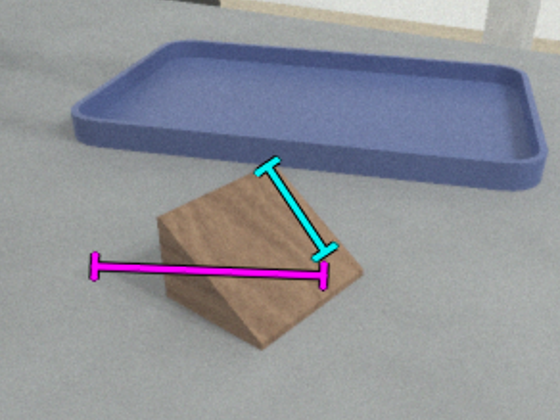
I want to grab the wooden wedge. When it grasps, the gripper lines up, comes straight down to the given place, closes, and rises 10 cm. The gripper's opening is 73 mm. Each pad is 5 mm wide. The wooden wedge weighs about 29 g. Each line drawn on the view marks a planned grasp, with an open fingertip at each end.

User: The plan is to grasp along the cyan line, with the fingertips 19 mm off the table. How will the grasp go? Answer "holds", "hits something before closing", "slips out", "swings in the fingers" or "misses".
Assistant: slips out
